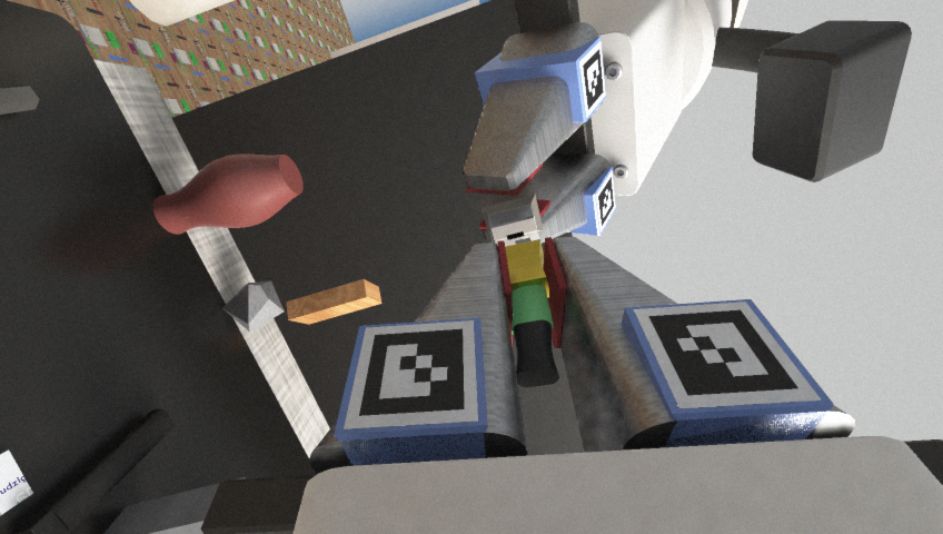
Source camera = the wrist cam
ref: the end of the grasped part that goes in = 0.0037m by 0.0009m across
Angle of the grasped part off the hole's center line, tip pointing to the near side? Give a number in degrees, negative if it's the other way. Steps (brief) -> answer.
Tip at x=523, y=240
30 mm back along its center line: x=532, y=335
If it were straight, that would be at x=541, y=337
The difference has a component of 3.2 px to the near side
At about 3.68 px/mm, that's 3.2 / 3.68 = 0.9 mm
Its tail end leans asin(0.9 / 30) = 2° that way, so its tip points to the far side
Answer: -2
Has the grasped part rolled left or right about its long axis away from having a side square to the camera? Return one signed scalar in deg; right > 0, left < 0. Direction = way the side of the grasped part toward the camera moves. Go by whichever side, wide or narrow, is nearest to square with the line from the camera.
-7
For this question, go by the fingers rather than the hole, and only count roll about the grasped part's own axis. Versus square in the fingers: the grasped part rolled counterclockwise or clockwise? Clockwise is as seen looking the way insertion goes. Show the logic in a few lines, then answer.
Across its tip, its midline runs from x=515, y=242 to x=530, y=238
Square in the fingers, that would run from x=515, y=240 to x=530, y=240
So it's rolled about 12° counterclockwise
Answer: Counterclockwise
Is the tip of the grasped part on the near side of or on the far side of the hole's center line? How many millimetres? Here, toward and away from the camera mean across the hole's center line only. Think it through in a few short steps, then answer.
Tip at x=523, y=240, hole at x=515, y=235
Gap along the axis ≈ 6.7 mm
Pushed straight in, it lands at x=520, y=224
Its miss has a component of 10.1 px to the near side
Scale that way ≈ 3.27 px/mm
Offset = 10.1 / 3.27 = 3.1 mm
Answer: 3.1 mm to the near side
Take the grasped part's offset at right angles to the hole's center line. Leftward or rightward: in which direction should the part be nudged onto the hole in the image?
Leftward
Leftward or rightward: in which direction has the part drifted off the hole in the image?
Rightward
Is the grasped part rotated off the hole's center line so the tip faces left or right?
Right
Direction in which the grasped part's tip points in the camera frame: [0.05, -0.62, 0.78]
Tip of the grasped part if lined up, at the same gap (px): x=517, y=251
